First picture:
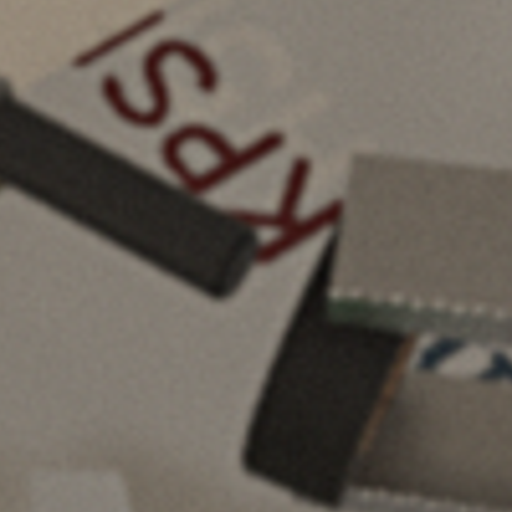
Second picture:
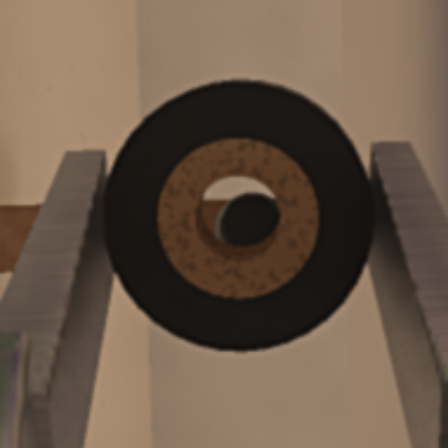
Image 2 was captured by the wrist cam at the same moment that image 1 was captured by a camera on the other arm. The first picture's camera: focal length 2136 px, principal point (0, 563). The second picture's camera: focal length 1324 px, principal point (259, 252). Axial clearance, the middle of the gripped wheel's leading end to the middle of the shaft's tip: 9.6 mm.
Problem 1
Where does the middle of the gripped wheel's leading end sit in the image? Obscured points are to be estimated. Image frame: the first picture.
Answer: (300, 330)

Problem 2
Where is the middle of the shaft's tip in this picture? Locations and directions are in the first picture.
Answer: (241, 268)

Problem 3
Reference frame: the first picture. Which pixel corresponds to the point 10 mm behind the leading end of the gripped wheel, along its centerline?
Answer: (381, 364)

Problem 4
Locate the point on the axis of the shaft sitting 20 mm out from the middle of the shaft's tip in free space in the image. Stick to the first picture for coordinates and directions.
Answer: (392, 350)

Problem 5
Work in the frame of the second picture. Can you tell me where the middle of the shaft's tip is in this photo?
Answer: (254, 226)

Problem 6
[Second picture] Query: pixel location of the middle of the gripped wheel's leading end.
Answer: (242, 207)

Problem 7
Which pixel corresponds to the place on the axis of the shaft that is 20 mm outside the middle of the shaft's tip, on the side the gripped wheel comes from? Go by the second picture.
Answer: (256, 223)

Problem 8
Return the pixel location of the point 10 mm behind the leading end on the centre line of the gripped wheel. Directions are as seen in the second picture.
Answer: (238, 217)

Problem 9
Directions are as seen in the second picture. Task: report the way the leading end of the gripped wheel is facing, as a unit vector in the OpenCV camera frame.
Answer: [0.03, -0.16, 0.99]

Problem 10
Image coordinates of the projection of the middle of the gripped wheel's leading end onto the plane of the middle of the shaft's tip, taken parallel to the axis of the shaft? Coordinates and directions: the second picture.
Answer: (242, 209)

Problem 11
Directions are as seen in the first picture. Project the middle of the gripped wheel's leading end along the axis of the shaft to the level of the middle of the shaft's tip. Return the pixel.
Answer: (229, 291)

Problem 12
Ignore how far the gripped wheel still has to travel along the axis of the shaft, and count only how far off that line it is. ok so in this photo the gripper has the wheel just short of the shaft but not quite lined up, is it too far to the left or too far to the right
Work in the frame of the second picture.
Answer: too far to the left

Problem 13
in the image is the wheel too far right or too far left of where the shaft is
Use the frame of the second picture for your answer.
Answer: too far left

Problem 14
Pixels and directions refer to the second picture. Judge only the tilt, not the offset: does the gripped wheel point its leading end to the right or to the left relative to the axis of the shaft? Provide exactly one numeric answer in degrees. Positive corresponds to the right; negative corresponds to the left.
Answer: 3

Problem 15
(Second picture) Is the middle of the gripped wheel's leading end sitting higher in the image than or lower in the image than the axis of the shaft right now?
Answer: Higher

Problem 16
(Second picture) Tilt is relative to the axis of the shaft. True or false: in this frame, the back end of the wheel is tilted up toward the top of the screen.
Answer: False

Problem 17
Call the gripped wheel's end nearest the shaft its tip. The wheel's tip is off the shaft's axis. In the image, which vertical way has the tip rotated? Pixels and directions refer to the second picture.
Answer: Up

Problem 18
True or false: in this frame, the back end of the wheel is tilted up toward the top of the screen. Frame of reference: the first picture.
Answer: True

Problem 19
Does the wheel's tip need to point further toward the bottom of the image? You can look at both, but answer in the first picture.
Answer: No
